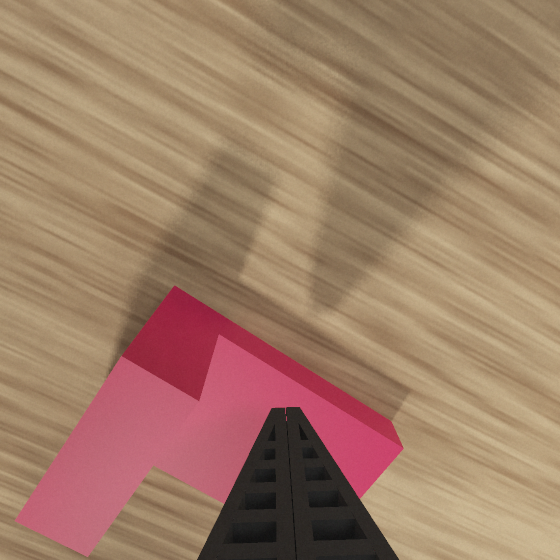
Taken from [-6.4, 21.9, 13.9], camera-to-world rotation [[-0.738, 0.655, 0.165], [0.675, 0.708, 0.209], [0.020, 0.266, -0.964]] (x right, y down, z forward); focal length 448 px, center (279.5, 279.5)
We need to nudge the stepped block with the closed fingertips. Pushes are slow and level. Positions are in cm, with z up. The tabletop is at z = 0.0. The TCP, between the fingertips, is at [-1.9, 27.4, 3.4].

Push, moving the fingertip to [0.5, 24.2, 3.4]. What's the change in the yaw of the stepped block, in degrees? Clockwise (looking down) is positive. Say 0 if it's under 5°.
-24
